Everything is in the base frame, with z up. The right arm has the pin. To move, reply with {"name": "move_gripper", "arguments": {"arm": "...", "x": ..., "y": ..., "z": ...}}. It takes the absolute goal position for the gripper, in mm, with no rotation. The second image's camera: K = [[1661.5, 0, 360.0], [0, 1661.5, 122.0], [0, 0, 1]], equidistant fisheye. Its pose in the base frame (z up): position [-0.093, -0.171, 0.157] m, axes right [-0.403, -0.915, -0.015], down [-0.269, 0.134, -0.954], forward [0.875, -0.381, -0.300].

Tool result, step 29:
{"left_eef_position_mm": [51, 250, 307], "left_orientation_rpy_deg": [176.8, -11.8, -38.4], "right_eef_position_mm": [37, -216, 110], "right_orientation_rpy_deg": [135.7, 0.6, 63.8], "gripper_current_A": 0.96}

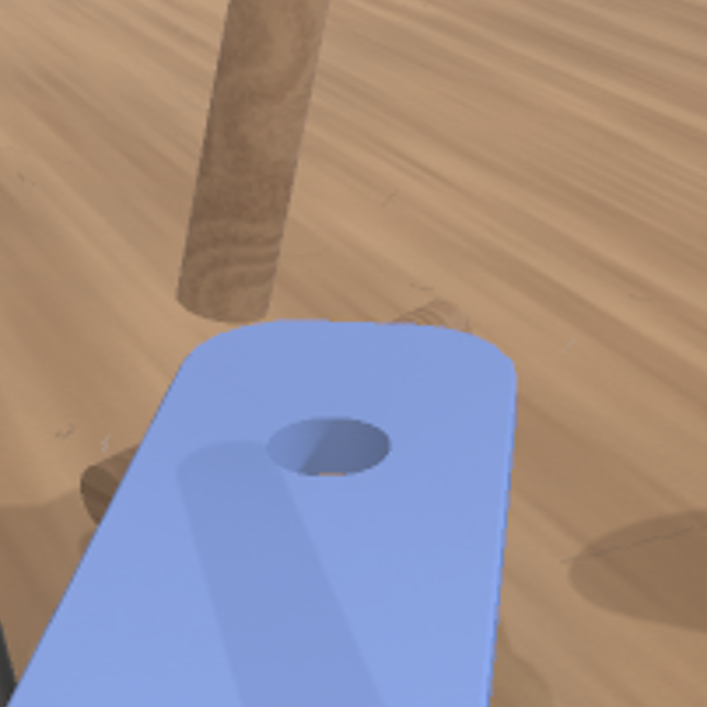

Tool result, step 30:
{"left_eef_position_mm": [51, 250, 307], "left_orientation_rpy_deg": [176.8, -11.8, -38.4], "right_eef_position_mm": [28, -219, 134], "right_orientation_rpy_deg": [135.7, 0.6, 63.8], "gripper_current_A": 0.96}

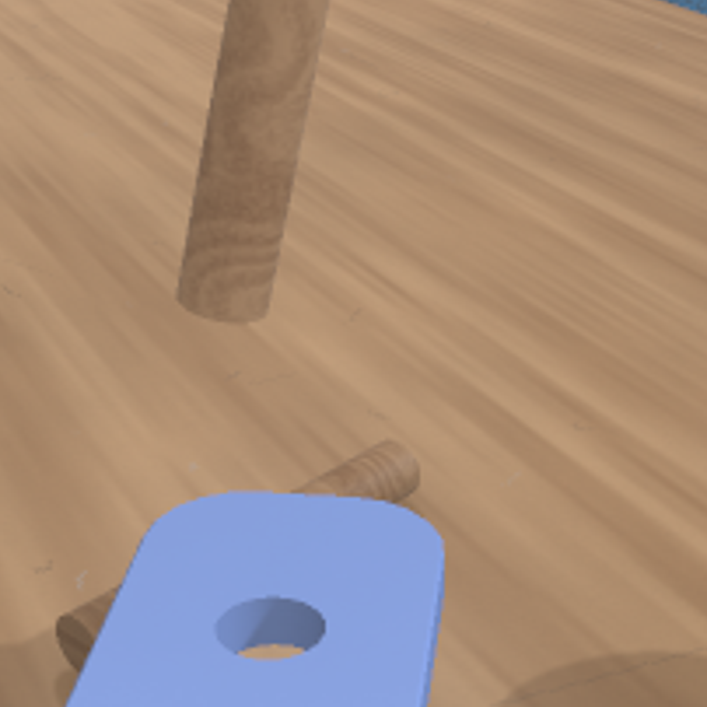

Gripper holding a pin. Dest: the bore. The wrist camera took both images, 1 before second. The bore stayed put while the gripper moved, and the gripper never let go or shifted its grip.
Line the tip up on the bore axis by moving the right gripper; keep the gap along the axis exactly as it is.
{"name": "move_gripper", "arguments": {"arm": "right", "x": 26, "y": -221, "z": 134}}

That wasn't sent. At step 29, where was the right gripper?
[37, -216, 110]
